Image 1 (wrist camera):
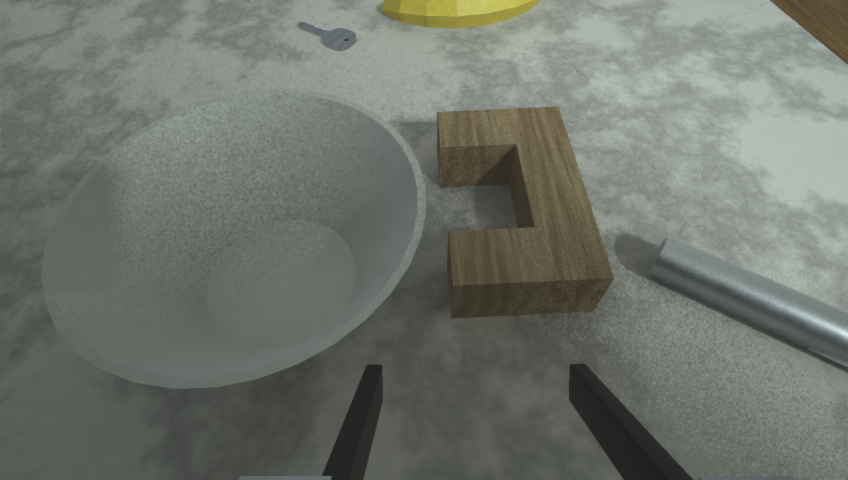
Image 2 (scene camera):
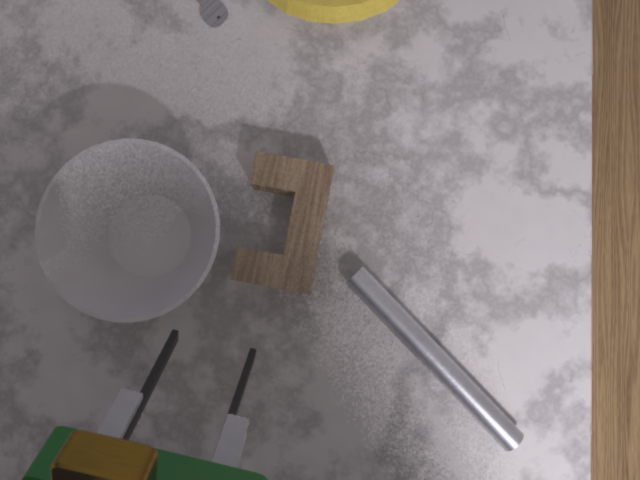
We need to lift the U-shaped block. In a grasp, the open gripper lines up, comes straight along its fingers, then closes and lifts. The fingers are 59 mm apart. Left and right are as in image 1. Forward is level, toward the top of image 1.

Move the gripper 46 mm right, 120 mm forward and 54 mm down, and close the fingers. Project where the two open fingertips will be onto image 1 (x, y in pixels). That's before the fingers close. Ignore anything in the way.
(483, 201) and (588, 200)

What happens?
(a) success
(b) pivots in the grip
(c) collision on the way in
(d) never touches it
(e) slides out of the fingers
a

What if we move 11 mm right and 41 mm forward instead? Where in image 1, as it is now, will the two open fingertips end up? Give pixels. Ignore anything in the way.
(418, 272) and (579, 270)

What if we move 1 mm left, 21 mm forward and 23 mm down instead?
(389, 347) and (542, 347)

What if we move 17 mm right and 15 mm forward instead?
(436, 339) and (612, 338)
